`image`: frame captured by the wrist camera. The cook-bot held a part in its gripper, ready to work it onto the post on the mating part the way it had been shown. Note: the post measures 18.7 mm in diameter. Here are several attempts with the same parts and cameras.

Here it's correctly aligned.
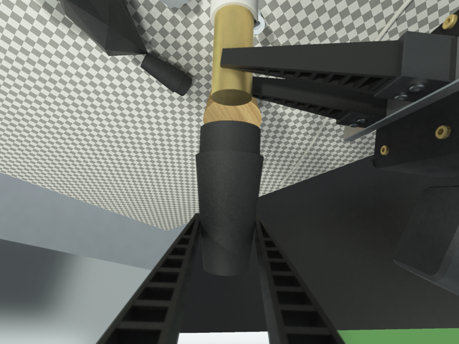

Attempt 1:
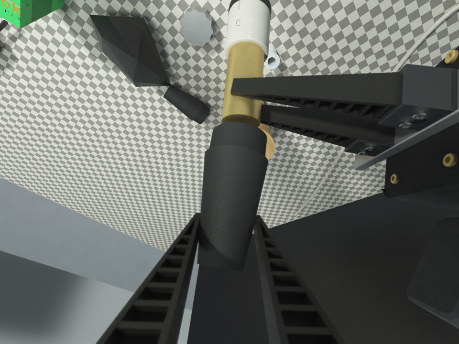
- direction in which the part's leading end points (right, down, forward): [0.14, -0.93, 0.34]

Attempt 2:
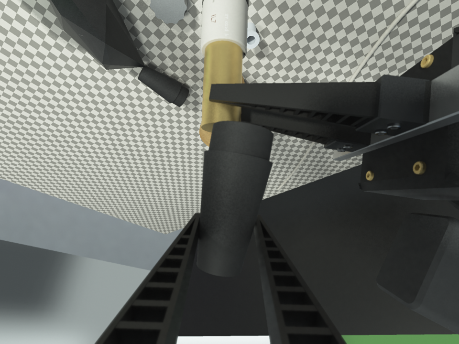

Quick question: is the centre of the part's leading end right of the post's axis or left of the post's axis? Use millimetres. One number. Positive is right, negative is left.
+10.2
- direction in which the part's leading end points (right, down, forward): [0.18, -0.98, 0.06]

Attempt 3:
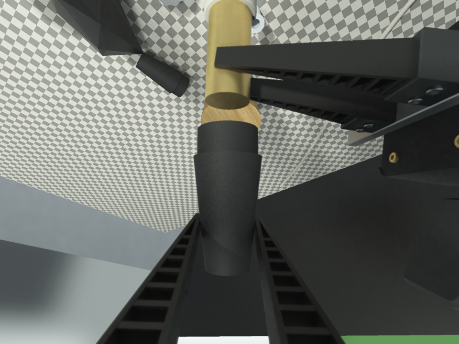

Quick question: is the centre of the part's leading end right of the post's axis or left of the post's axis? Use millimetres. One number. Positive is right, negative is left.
+0.6
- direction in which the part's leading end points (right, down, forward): [0.00, -1.00, 0.09]

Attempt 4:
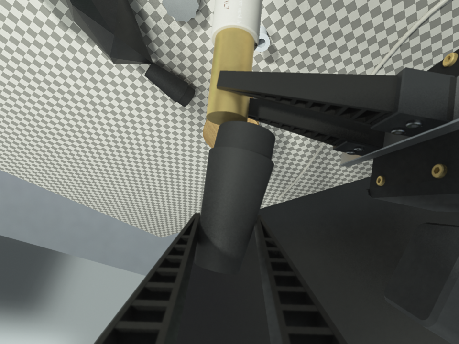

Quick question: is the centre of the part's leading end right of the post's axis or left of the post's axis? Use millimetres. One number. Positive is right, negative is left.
+9.8
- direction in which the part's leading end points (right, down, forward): [0.22, -0.95, 0.21]

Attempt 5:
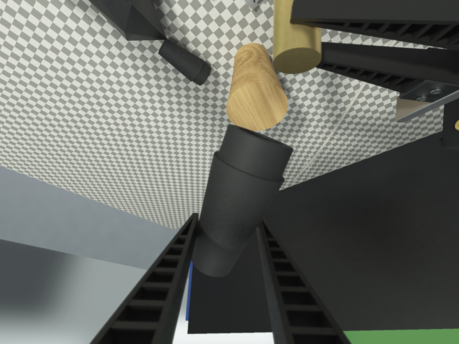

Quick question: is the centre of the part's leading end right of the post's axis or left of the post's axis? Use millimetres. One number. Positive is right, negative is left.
-13.3
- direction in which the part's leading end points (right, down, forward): [0.34, -0.91, -0.25]
